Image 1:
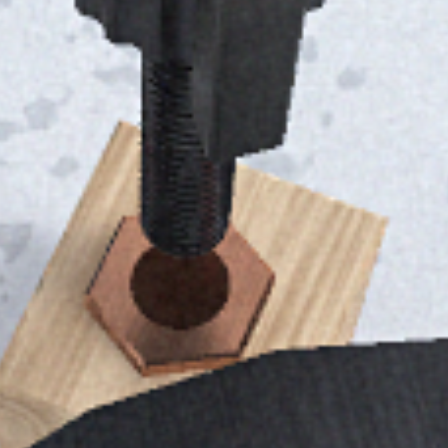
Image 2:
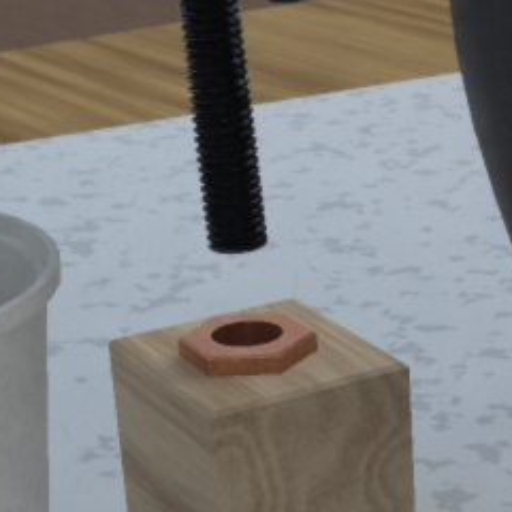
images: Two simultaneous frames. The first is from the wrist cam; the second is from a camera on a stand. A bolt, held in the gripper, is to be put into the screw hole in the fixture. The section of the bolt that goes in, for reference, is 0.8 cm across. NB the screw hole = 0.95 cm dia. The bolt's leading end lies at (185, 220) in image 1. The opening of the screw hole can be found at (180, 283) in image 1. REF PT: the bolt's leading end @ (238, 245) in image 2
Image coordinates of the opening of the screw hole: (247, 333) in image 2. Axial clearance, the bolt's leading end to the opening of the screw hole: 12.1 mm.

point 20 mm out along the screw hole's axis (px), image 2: (235, 187)
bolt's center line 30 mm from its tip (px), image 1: (195, 14)
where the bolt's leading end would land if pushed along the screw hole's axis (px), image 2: (245, 332)
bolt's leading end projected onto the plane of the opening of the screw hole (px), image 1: (180, 280)

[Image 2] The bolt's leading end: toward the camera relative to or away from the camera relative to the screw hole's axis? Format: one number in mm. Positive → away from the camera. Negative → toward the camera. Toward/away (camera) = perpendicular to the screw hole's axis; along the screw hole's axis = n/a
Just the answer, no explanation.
0

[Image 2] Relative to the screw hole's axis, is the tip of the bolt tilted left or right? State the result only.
right

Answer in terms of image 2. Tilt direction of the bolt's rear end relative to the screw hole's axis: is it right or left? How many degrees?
left, 2°
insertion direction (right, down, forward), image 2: [0.01, 0.91, 0.41]
